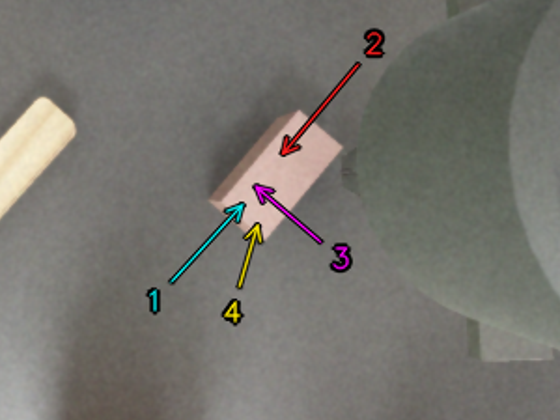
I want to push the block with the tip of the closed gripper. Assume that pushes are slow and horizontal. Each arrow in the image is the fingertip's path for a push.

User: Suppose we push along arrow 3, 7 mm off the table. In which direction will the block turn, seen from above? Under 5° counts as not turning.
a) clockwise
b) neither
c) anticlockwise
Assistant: a
